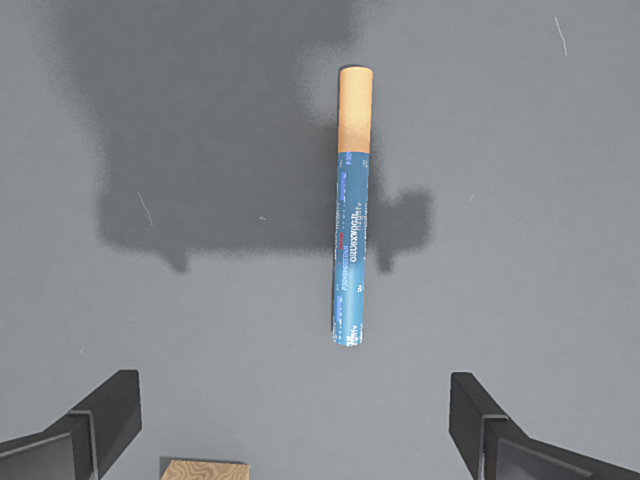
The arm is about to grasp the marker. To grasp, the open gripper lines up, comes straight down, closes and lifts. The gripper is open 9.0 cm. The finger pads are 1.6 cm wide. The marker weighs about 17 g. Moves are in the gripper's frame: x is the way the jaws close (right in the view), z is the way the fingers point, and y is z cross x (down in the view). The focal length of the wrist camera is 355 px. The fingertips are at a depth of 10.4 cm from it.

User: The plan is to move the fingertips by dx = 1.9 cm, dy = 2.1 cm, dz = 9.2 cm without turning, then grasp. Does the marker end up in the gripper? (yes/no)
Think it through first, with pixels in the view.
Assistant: Open fingertips: [264, 343] and [426, 344]
Their height above the table: 0.7 cm
Way in: clear.
The fingers overlap it by 1.0 cm from their tips.
Width at the pads: 1.5 cm
Once gripped, the pads press on it head-on.
Weight: about 17 g
Center of mass: [351, 211], 6.9 cm horizontally from the middle of where it's gripped
The pads can hold that.
Answer: yes

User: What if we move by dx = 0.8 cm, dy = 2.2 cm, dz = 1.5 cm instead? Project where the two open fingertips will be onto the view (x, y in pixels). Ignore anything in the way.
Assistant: [191, 437] and [456, 440]
